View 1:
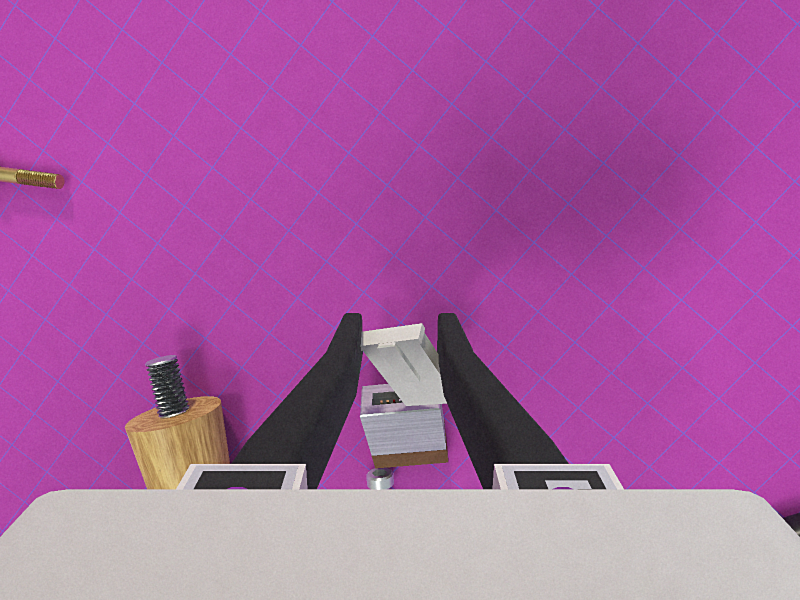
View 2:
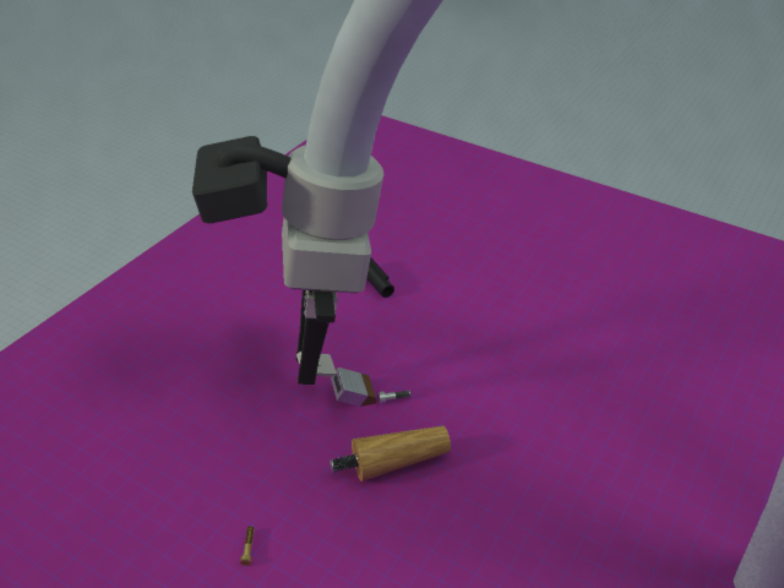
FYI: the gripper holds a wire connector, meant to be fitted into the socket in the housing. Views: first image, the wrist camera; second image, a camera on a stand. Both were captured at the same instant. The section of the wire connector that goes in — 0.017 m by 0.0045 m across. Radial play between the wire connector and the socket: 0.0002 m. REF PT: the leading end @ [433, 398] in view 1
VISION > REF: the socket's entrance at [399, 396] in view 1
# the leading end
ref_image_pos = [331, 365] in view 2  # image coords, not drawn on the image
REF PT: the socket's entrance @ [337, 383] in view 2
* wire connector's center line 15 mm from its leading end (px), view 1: [412, 368]
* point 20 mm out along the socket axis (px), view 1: [389, 352]
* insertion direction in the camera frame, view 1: [0.14, 0.75, 0.65]
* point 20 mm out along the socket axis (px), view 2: [314, 377]
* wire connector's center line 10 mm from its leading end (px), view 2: [322, 365]
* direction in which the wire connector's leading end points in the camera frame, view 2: [0.68, 0.11, 0.72]
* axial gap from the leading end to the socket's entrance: 6 mm
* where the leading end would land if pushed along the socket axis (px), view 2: [338, 367]
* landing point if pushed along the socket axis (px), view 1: [435, 411]

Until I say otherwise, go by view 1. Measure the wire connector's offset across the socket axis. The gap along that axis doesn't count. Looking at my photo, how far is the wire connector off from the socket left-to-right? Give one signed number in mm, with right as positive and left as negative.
+10 mm

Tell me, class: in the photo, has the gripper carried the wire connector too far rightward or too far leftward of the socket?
It has carried it too far rightward.

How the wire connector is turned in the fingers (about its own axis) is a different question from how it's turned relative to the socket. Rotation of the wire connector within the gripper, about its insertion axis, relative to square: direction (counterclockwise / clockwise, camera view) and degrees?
clockwise, 13.6°

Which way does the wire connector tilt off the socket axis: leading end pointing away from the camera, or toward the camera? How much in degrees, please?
away, 0.1°

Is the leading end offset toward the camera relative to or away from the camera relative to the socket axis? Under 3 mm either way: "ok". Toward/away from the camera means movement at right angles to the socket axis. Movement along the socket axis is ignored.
toward

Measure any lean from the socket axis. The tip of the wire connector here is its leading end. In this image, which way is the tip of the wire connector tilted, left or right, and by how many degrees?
Right, 17.6 degrees

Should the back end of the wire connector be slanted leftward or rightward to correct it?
It should be slanted rightward.

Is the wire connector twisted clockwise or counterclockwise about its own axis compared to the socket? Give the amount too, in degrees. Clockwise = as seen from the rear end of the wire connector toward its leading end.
clockwise, 14.4°

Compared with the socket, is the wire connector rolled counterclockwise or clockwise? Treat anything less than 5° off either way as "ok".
clockwise

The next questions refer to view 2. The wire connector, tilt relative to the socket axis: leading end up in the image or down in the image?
up

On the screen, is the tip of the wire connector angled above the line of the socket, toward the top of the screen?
Yes
